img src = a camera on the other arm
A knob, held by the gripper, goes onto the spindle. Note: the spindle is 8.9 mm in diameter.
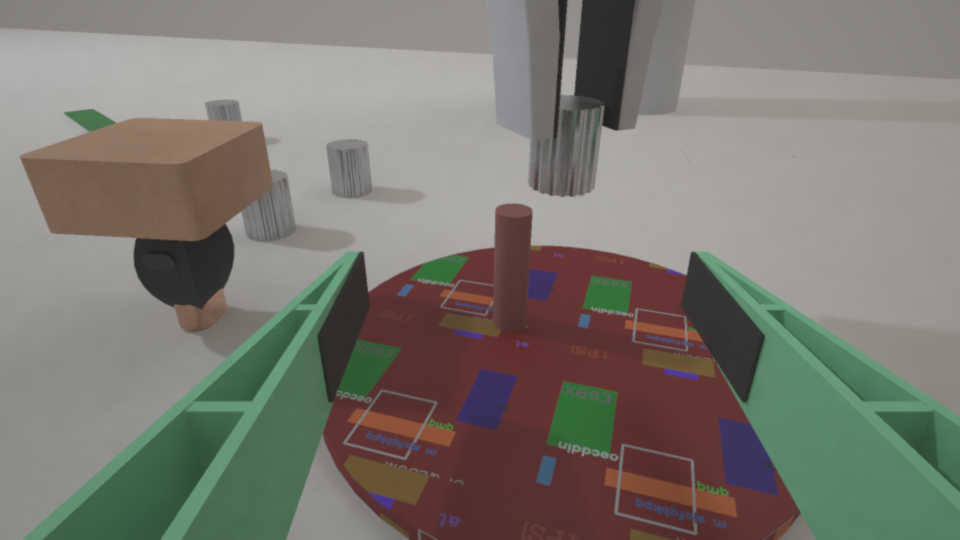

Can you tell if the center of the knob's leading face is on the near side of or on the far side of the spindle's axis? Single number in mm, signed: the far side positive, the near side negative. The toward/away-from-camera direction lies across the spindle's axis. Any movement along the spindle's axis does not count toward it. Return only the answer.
18.8

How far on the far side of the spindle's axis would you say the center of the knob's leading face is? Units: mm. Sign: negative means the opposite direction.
18.8

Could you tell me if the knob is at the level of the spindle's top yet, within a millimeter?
yes
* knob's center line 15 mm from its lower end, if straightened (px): (565, 127)

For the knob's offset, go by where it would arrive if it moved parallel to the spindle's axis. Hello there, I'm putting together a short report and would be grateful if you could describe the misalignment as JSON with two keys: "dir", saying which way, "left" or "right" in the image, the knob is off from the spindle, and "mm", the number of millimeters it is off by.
{"dir": "right", "mm": 11.3}
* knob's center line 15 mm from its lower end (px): (566, 128)
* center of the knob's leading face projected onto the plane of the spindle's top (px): (561, 186)
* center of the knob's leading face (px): (561, 184)
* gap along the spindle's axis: 0.4 mm
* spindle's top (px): (513, 210)
